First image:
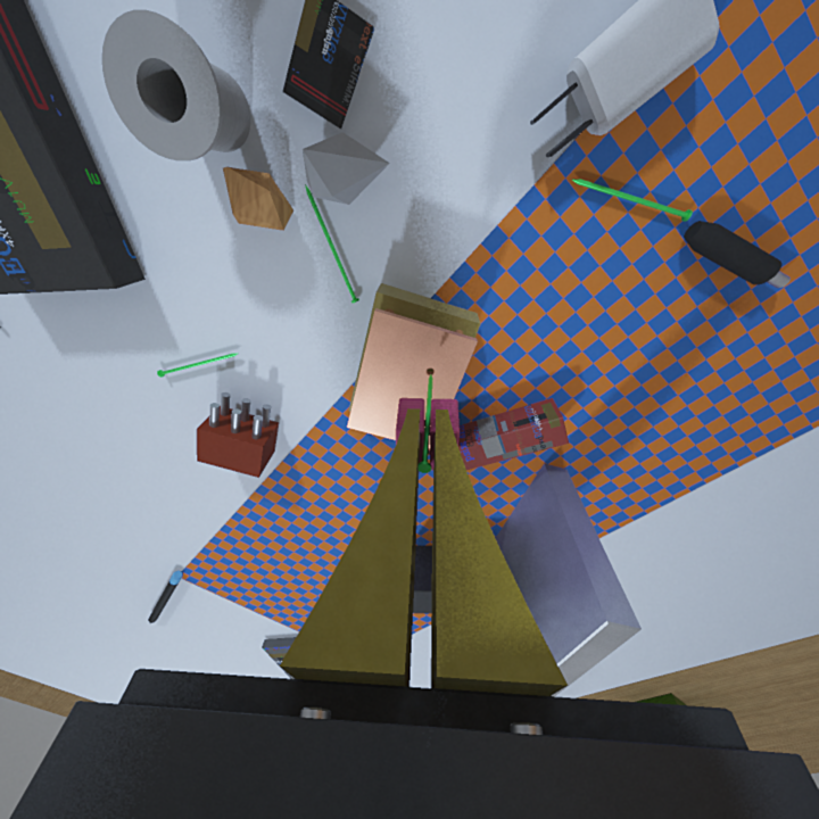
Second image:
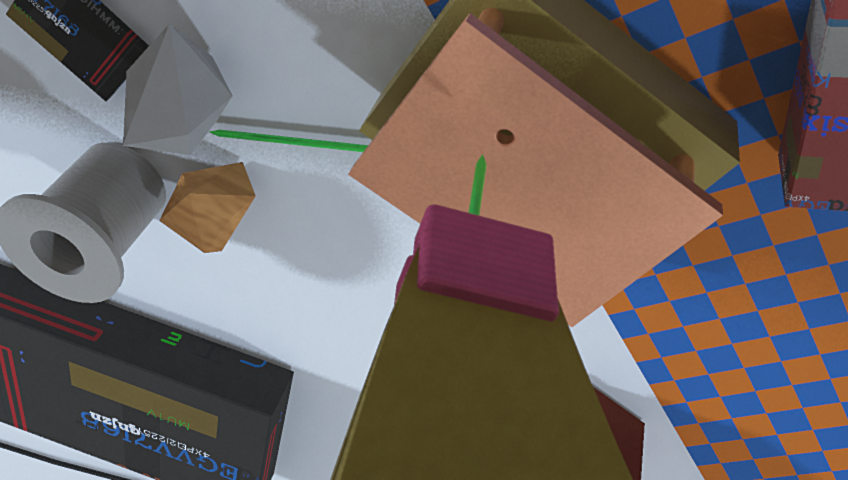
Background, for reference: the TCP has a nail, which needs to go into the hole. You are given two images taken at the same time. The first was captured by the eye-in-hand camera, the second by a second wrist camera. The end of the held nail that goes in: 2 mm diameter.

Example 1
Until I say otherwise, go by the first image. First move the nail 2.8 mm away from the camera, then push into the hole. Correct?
Not yet. Swing the nail's rear end 7 degrees toward the camera, pivoting on its tip. Then make that move, and push it straight in.
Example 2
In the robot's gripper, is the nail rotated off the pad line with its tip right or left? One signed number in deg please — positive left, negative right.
-2
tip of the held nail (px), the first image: (431, 374)
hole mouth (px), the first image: (430, 371)
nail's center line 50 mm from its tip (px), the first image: (424, 463)
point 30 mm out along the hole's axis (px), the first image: (429, 407)
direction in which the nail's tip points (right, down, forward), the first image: [0.09, -0.63, 0.77]
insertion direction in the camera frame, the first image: [0.06, -0.53, 0.84]
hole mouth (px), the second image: (504, 137)
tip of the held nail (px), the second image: (482, 155)
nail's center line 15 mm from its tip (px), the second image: (474, 208)
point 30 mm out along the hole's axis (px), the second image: (471, 234)
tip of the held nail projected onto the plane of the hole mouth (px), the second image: (491, 130)
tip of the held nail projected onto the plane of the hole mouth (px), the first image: (431, 366)
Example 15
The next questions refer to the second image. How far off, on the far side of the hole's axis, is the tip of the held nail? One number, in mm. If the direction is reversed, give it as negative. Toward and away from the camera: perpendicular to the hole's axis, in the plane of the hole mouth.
-0.5
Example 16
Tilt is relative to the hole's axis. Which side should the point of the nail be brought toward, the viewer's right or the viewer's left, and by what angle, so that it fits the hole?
The viewer's right, 7°
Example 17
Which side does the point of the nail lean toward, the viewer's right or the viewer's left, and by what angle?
The viewer's left, 7°
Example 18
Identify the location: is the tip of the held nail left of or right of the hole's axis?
left
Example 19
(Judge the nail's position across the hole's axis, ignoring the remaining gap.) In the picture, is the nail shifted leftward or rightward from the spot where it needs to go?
It's shifted leftward.
